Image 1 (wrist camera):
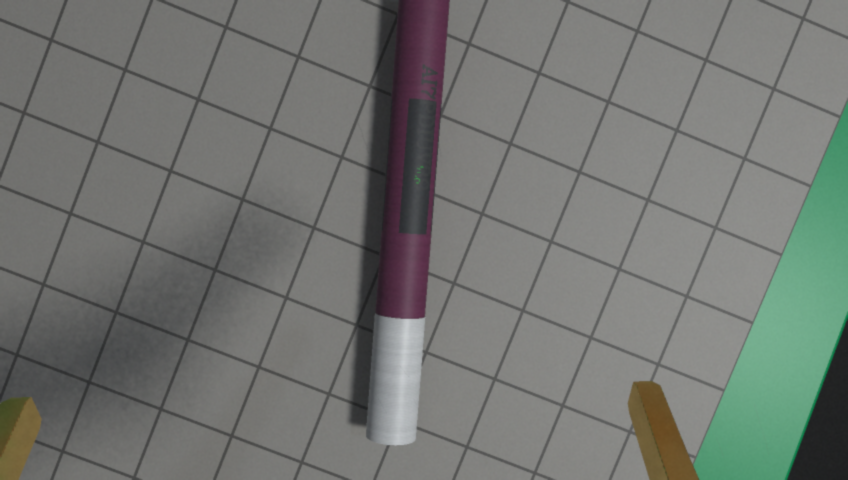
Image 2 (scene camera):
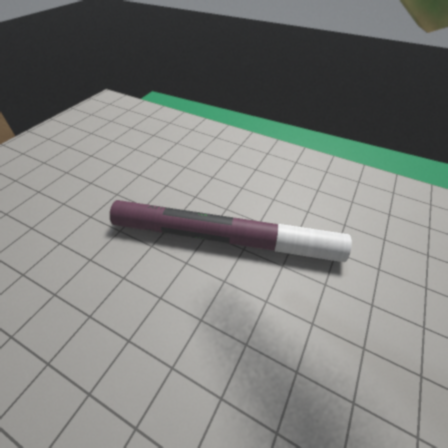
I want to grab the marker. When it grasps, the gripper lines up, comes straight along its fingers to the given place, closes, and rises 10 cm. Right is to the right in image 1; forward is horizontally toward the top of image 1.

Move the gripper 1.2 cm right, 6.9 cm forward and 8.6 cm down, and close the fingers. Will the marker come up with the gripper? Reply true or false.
false

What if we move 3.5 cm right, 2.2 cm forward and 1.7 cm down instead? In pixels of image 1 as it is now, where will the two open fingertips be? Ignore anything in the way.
(265, 263) and (785, 253)

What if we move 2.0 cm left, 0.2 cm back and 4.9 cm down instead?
(48, 357) and (481, 347)

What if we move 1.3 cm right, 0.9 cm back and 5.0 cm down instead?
(194, 386) and (619, 375)

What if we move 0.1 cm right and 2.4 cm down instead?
(99, 374) and (600, 361)

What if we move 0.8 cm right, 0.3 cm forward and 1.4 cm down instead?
(114, 370) and (647, 357)

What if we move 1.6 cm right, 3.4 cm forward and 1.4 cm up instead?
(96, 200) and (769, 189)
